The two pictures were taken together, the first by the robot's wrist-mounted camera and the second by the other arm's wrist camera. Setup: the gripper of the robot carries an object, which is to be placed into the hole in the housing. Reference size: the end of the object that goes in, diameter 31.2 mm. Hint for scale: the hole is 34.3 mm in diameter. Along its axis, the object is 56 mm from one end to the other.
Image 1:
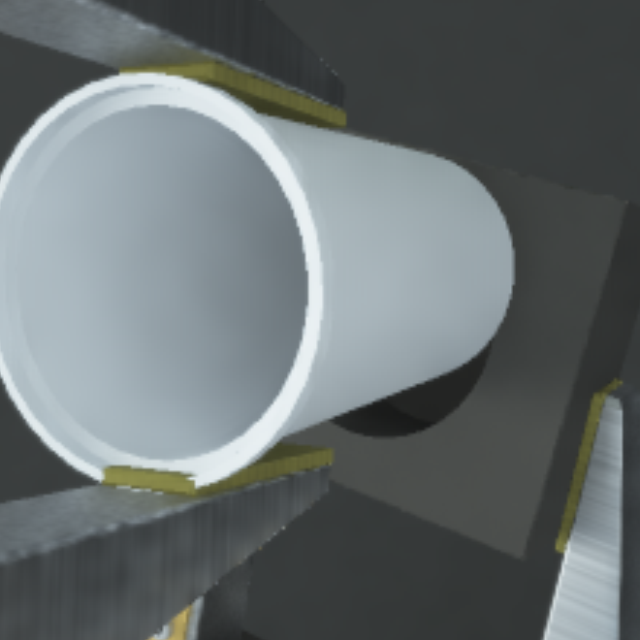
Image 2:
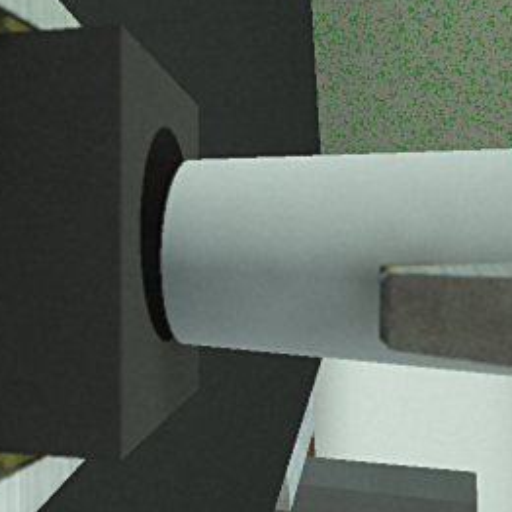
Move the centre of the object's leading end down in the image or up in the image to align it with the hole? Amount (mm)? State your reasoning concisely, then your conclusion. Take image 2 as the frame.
Tip at (190, 252), hole at (169, 234)
Gap along the axis ≈ 1.8 mm
Pushed straight in, it lands at (180, 252)
Its miss has a component of 17.4 px down in the image
Scale that way ≈ 6.02 px/mm
Offset = 17.4 / 6.02 = 2.9 mm
=> 2.9 mm up

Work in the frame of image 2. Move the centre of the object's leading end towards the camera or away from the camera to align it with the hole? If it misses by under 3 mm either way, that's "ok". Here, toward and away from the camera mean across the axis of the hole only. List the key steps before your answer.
Image 2: tip at (190, 252), hole at (169, 234)
Image 1: tip at (406, 266), hole at (380, 315)
Let g be the gap along the axis, d the offset away from image 2's camera, and s the offset downward in image 2
s ≈ 2.9 mm
In image 2 it looks 3.6 mm out along the axis: 0.97 g + 0.24 d = 3.6
In image 1 it looks -6.8 mm across the axis (down is positive): -0.97 d + 0.26 s = -6.8
Solving: g = 1.8 mm, d = 7.8 mm
=> towards

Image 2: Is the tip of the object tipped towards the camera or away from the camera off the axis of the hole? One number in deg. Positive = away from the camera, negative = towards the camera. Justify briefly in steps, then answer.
If it were straight, the object would be seen about 78° from end-on
It's seen about 74° from end-on
Its back end leans 78 - 74 = 4° towards the camera, so its tip points away from the camera
=> +4

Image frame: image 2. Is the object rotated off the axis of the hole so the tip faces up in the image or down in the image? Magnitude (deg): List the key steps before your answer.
Tip at (190, 252)
30 mm back along its center line: (372, 258)
If it were straight, that would be at (372, 252)
The difference has a component of 5.6 px down in the image
At about 6.26 px/mm, that's 5.6 / 6.26 = 0.9 mm
Its back end leans asin(0.9 / 30) = 2° that way, so its tip points up in the image
=> 2° up
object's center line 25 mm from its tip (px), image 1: (315, 272)
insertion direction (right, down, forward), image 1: [0.39, 0.03, 0.92]
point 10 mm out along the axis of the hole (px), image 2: (230, 234)
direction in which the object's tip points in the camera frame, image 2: [-0.95, -0.04, 0.30]
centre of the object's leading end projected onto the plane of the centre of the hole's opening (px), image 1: (412, 267)
